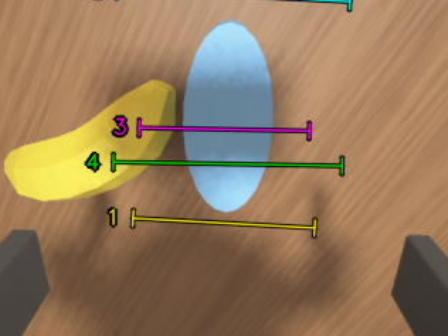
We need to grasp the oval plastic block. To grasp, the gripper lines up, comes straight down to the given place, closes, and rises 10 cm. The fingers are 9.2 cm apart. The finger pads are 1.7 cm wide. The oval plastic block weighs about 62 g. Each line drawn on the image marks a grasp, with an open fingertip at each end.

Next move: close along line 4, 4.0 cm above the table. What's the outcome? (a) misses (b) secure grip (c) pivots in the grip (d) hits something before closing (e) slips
a
